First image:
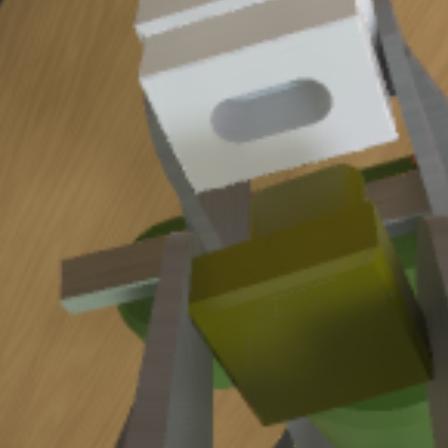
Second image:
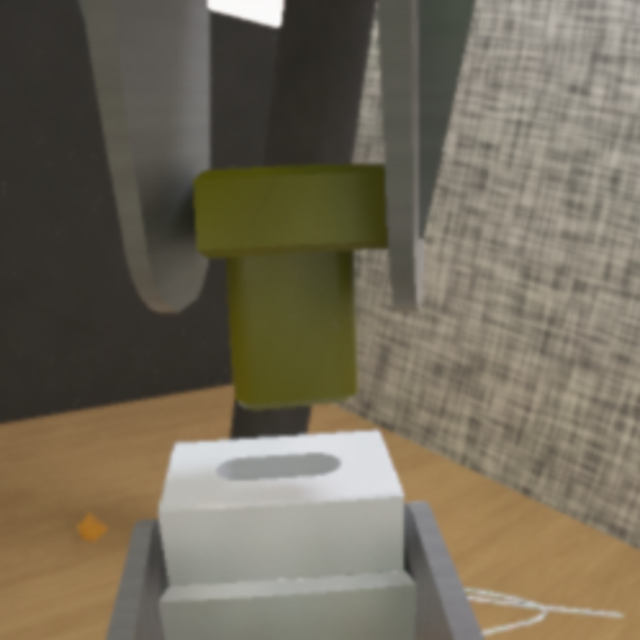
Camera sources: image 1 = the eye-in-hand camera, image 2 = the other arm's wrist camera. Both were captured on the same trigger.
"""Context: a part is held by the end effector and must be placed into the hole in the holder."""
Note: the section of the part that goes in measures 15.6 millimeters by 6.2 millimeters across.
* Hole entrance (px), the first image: (270, 111)
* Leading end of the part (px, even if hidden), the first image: (306, 189)
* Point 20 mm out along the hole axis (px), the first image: (273, 207)
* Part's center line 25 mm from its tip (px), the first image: (314, 325)
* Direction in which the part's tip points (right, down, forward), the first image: [-0.04, -0.50, 0.87]
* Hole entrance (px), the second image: (278, 466)
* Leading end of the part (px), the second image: (297, 401)
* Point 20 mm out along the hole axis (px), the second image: (269, 324)
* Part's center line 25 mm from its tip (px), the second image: (288, 200)
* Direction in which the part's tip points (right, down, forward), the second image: [0.04, 0.96, 0.28]
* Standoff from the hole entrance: 11 mm
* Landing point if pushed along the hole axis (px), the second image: (301, 483)
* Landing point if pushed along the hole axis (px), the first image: (303, 138)
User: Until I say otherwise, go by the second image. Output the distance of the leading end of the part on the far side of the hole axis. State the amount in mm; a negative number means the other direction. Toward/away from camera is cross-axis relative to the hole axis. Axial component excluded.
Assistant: -6
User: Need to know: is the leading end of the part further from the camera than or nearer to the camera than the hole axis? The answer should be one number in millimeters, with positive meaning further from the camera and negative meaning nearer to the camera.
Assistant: -6
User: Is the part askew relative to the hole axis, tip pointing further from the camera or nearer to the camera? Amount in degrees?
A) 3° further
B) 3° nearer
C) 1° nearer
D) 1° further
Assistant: B
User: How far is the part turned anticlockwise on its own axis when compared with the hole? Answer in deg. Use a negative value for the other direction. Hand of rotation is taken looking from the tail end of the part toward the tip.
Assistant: 4
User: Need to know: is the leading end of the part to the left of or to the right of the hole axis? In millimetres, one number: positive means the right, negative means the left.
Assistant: 3
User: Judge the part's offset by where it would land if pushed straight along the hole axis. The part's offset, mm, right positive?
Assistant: 3 mm
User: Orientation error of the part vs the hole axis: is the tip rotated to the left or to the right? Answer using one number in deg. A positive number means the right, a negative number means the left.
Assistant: 0
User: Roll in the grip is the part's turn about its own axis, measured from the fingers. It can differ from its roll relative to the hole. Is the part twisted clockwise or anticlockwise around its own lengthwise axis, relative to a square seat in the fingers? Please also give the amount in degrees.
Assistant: Anticlockwise, 18°
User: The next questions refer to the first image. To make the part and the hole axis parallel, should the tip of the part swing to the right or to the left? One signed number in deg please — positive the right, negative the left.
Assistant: 0
